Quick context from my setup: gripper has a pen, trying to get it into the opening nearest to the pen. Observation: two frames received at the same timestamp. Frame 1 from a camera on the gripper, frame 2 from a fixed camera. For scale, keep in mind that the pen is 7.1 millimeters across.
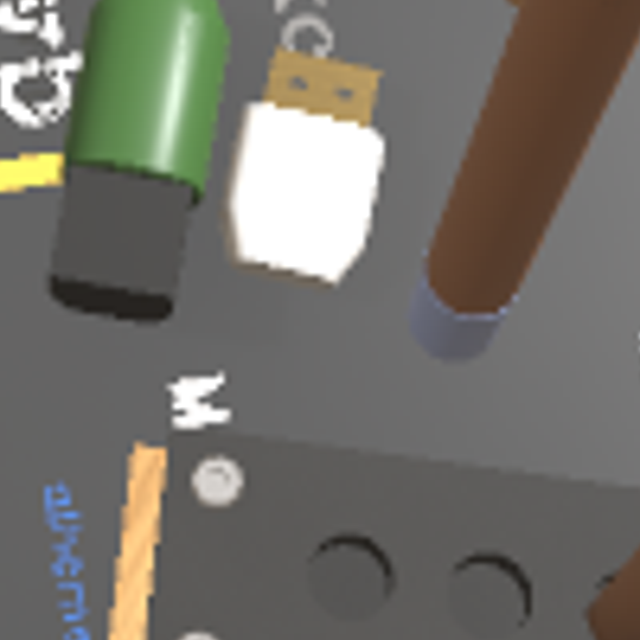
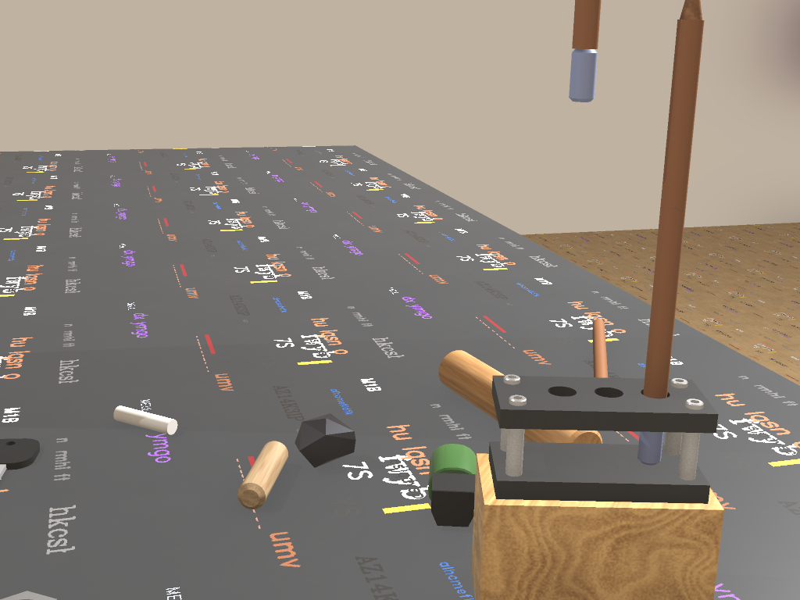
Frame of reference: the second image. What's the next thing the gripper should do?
Move the pen 4.0 mm to the near side. Then push it straight in.
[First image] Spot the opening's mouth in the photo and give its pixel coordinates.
(350, 577)
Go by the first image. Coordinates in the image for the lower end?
(452, 320)
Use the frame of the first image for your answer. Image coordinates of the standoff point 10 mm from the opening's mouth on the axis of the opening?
(359, 558)
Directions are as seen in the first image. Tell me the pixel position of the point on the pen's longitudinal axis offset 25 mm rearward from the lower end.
(491, 228)
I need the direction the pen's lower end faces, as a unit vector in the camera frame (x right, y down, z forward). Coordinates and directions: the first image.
[0.00, 0.46, 0.89]
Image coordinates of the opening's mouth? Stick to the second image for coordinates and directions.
(562, 391)
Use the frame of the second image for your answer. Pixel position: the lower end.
(581, 101)
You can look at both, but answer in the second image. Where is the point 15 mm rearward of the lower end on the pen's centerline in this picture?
(584, 47)
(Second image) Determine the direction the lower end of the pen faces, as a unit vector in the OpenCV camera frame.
[-0.02, 0.96, 0.28]
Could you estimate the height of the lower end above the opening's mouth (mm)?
86.6
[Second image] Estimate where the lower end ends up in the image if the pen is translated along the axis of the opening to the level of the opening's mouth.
(561, 386)
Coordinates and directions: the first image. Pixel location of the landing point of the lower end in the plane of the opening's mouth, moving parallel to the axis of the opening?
(358, 538)
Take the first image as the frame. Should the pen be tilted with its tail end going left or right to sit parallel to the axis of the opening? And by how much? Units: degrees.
0°
